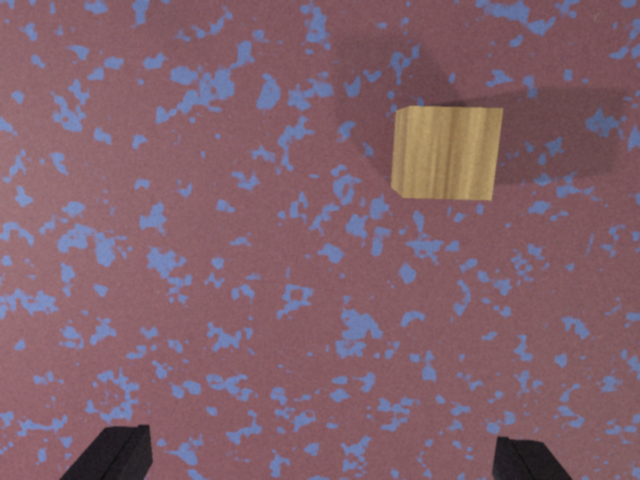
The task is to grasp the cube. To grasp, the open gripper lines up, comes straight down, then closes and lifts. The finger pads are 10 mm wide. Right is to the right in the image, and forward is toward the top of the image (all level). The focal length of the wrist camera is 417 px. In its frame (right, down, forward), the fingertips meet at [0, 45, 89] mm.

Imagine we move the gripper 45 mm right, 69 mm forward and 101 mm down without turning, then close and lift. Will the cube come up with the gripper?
Yes.

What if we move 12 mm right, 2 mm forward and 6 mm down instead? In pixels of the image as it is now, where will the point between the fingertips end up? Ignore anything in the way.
[374, 424]

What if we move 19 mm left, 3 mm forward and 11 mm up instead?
[219, 477]

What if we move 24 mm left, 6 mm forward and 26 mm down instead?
[235, 359]
